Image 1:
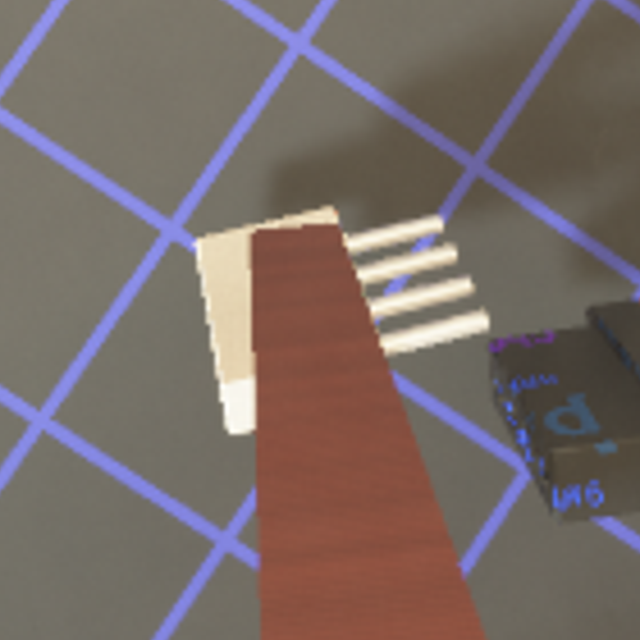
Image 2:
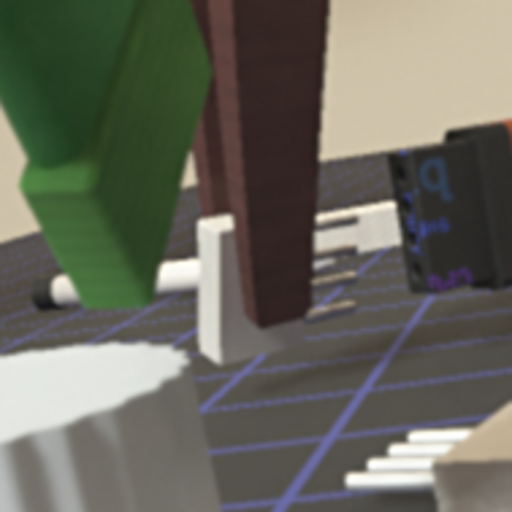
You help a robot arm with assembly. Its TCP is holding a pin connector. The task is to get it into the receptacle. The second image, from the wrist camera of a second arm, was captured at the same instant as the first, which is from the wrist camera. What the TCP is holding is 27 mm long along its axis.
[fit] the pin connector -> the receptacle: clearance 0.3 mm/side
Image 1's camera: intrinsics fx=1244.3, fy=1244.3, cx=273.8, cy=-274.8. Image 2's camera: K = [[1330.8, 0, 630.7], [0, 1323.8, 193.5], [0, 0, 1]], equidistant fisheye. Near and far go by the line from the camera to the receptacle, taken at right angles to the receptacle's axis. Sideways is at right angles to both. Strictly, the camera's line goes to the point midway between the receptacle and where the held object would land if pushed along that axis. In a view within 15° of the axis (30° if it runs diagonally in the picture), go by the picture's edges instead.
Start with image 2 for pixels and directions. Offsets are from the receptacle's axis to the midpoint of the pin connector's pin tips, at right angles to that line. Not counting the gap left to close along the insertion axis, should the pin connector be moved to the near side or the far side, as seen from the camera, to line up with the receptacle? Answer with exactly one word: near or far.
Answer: near

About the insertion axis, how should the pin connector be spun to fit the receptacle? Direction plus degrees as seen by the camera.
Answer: CCW 17°

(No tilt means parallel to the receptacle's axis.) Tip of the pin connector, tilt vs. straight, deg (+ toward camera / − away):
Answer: -5°

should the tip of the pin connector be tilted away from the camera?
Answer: no

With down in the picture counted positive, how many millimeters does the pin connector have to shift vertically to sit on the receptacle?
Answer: -4.2 mm

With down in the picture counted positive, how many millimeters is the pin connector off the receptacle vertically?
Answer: 4.2 mm
